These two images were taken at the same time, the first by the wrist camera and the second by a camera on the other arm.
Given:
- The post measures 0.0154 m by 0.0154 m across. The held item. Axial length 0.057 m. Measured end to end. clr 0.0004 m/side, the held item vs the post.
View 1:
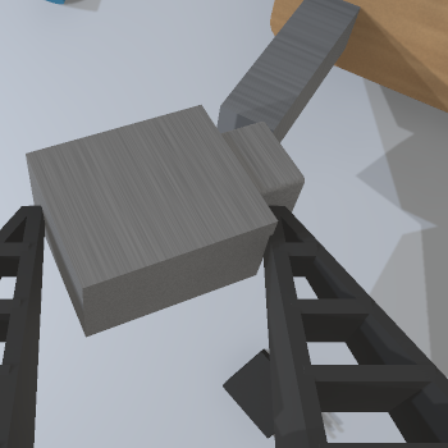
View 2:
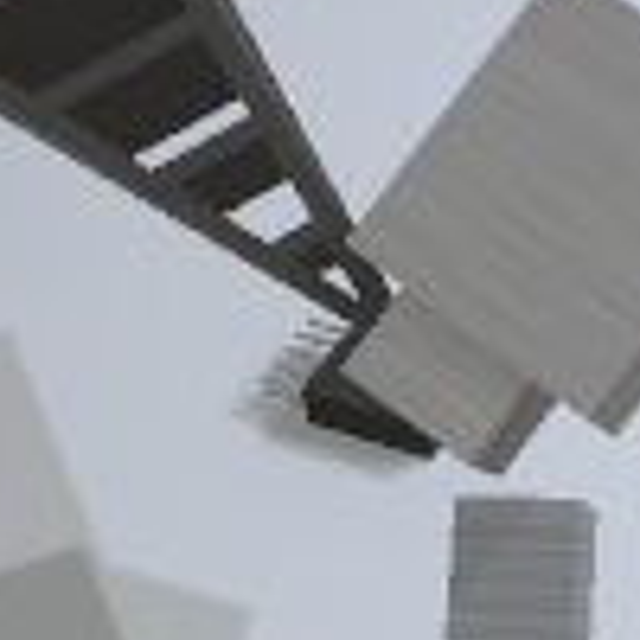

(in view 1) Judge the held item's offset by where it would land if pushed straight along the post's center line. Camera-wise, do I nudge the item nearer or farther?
farther

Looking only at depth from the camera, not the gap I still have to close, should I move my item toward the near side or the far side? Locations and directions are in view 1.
Toward the far side.

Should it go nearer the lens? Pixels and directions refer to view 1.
No

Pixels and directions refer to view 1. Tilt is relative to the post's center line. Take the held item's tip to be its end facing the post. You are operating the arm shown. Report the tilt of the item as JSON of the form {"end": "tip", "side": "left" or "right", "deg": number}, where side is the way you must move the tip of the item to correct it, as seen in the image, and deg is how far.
{"end": "tip", "side": "left", "deg": 34}

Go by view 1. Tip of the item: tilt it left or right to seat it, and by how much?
Left by 34°

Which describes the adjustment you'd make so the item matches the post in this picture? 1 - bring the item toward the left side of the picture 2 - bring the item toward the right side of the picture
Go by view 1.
1
